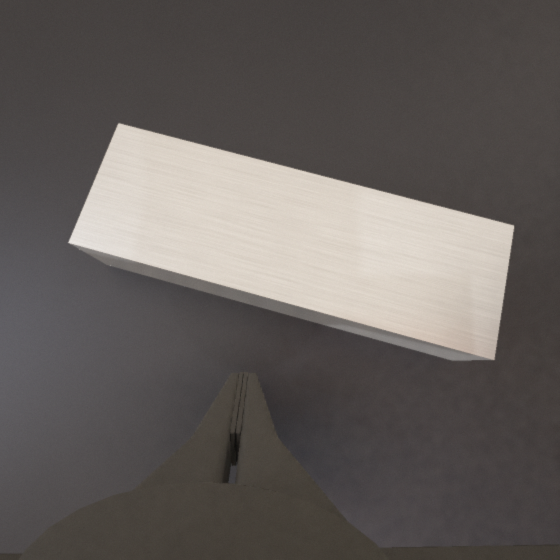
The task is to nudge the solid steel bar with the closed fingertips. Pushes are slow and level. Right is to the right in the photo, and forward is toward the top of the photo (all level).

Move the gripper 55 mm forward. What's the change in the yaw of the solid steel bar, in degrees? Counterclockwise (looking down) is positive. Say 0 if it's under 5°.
-23

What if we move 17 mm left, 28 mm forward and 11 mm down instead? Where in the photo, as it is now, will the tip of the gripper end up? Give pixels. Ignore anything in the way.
(201, 306)

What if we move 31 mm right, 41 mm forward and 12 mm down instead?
(329, 271)
